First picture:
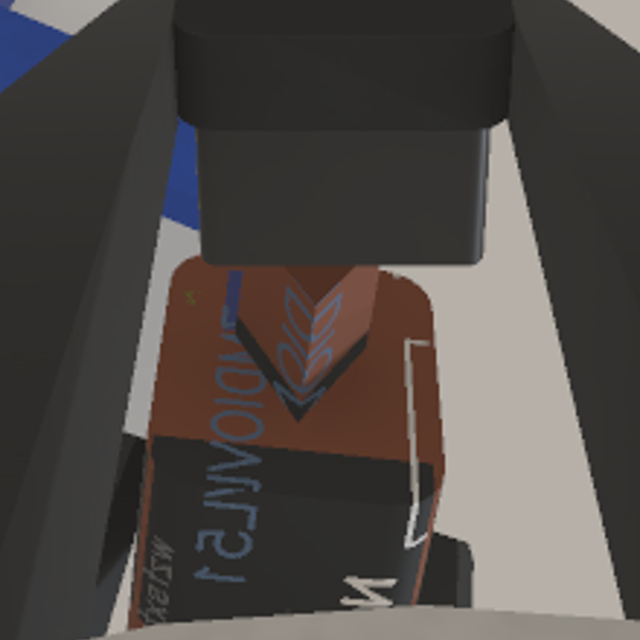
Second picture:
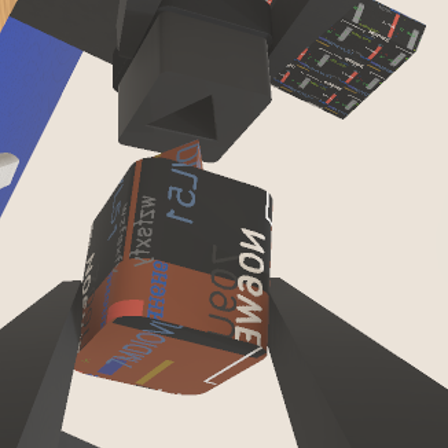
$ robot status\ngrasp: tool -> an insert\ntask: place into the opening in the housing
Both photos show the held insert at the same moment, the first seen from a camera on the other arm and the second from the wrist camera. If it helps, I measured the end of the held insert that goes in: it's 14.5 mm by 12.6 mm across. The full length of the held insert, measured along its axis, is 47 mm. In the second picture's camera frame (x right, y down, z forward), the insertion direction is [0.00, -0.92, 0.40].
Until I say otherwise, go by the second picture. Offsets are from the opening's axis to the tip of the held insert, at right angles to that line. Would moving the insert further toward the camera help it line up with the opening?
No

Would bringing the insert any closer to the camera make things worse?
Yes

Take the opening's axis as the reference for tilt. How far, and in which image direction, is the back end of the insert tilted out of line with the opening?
6° to the left

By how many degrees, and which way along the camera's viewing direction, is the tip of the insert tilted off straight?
4° away from the camera

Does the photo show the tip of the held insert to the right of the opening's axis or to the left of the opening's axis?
Left

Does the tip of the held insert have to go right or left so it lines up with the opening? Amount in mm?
Right, 2.1 mm
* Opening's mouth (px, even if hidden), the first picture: (340, 173)
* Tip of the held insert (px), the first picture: (316, 256)
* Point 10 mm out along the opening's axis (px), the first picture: (339, 253)
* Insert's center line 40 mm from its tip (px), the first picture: (273, 536)
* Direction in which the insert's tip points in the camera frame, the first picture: [0.13, -0.89, -0.44]
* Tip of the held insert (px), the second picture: (183, 158)
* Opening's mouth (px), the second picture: (191, 121)
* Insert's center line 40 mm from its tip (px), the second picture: (166, 325)
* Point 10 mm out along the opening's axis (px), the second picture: (193, 159)
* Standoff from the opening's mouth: 10.3 mm
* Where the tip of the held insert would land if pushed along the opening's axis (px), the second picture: (182, 119)
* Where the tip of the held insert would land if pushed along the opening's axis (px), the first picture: (316, 173)
